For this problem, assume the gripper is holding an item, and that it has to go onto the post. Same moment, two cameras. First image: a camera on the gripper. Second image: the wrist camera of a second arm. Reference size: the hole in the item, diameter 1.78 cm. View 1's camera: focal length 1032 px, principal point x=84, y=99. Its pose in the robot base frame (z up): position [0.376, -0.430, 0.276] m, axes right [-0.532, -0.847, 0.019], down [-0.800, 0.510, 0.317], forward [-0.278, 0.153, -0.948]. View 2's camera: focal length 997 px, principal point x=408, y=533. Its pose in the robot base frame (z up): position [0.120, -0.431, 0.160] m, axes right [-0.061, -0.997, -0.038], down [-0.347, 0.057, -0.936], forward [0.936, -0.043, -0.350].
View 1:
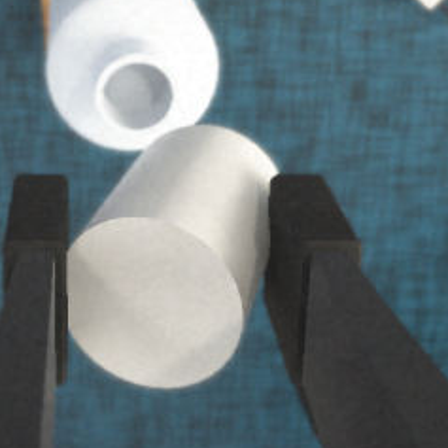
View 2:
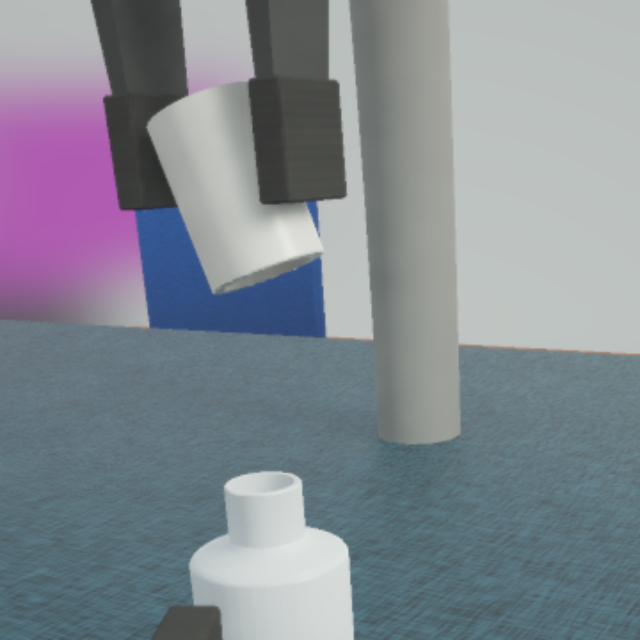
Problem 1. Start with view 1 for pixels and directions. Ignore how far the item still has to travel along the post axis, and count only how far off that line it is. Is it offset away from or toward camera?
Away

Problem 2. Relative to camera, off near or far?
Far

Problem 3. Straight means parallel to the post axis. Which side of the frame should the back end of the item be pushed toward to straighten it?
Right

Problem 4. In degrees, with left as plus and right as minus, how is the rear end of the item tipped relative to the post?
+20°
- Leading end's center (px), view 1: x=206, y=196
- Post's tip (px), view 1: x=137, y=96
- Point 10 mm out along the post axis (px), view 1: x=141, y=114
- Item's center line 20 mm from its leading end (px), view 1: x=171, y=260
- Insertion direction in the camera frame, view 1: [-0.02, -0.32, 0.95]
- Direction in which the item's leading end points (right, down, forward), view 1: [0.33, -0.32, 0.89]
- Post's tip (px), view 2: x=262, y=482
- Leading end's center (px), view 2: x=269, y=273
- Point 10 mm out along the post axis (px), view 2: x=258, y=436
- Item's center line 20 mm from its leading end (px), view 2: x=228, y=168
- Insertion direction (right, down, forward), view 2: [0.04, 0.94, 0.35]
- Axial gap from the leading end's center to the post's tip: 42.5 mm
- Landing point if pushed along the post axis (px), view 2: x=287, y=488
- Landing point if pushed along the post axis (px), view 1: x=176, y=102

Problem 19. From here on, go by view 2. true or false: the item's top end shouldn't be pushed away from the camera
true

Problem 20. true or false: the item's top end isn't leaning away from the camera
false
